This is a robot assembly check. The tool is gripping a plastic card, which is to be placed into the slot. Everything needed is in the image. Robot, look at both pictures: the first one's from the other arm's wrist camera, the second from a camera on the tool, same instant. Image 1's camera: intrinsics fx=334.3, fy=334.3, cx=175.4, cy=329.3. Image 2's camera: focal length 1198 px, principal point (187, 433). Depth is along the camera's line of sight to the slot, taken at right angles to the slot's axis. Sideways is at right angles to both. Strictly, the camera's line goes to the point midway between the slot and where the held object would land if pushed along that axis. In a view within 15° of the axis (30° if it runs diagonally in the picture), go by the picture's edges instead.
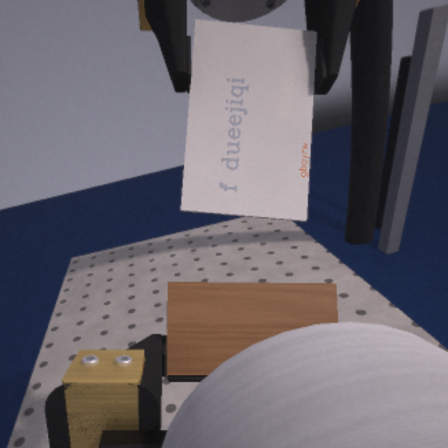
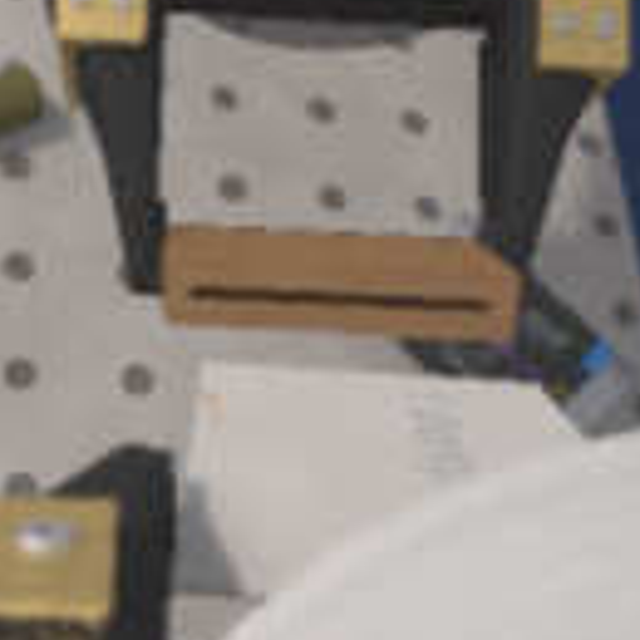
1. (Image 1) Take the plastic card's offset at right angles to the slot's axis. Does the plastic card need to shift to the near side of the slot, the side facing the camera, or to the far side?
near
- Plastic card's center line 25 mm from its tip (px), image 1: (247, 159)
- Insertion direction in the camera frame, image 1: [0.00, 1.00, -0.10]
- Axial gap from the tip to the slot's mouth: 31.4 mm
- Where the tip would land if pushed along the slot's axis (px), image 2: (341, 325)
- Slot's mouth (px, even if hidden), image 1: (248, 286)
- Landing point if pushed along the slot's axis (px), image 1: (244, 288)
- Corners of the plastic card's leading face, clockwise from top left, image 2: (211, 362), (528, 383), (527, 388), (211, 367)

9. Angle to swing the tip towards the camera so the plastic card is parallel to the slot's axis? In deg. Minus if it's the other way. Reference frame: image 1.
+1.3
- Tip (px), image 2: (369, 375)

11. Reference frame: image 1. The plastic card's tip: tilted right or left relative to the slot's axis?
Left

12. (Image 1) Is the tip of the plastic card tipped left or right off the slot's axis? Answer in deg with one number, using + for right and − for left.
-4.5
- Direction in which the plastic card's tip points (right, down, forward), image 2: [0.05, -0.30, 0.95]
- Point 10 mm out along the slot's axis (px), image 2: (349, 314)
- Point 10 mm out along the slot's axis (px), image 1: (248, 262)
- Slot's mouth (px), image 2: (341, 301)
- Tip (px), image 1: (243, 216)

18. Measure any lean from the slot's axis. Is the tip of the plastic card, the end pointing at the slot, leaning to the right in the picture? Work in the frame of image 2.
Yes
